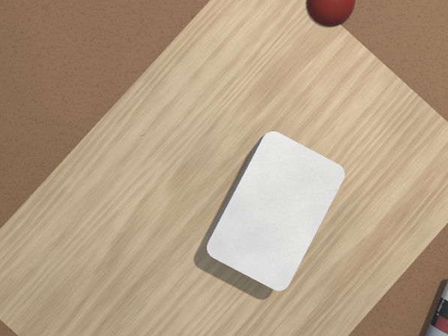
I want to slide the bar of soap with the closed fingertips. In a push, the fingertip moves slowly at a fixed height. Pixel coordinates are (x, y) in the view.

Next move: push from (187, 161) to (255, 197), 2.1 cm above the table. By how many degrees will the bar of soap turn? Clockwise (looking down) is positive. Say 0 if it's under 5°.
0
